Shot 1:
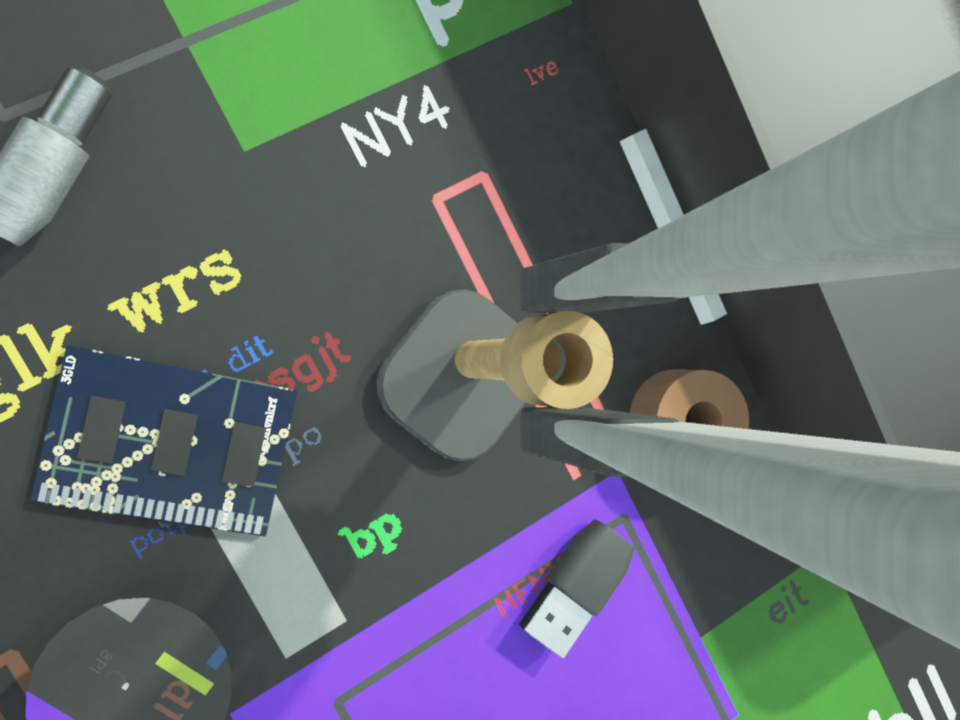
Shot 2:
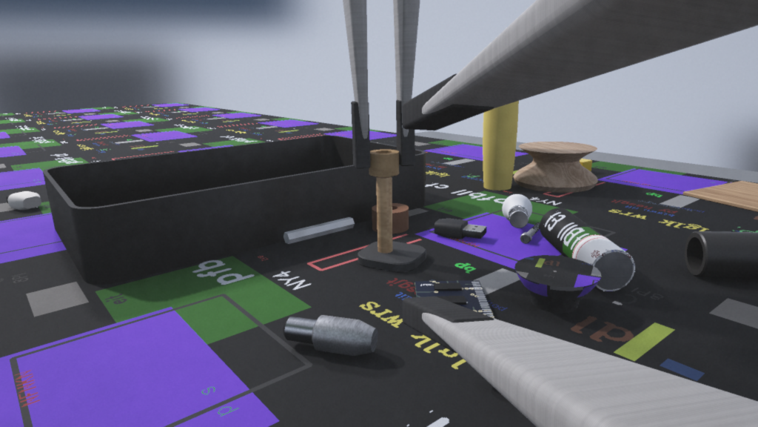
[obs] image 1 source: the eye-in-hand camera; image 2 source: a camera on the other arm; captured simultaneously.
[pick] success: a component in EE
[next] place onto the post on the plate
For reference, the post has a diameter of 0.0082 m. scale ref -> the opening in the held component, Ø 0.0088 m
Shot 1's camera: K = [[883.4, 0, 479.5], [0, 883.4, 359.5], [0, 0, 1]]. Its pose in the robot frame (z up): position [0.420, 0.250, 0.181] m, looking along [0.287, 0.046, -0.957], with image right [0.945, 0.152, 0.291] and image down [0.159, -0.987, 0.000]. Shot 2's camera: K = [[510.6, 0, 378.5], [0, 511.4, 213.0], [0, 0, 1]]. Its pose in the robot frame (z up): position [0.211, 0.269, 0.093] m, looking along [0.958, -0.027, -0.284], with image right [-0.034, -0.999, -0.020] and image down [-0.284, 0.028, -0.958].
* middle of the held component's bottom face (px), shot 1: (542, 360)
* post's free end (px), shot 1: (539, 359)
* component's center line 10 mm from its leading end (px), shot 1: (564, 359)
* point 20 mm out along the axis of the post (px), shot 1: (585, 359)
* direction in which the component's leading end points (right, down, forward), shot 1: [-0.29, 0.01, 0.96]
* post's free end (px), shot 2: (383, 176)
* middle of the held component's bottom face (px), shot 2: (384, 173)
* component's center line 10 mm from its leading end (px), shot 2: (383, 155)
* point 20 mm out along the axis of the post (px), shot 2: (383, 138)
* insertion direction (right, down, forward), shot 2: [0.02, 0.96, 0.28]
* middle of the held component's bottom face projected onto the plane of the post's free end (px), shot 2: (384, 176)
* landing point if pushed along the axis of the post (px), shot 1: (539, 360)
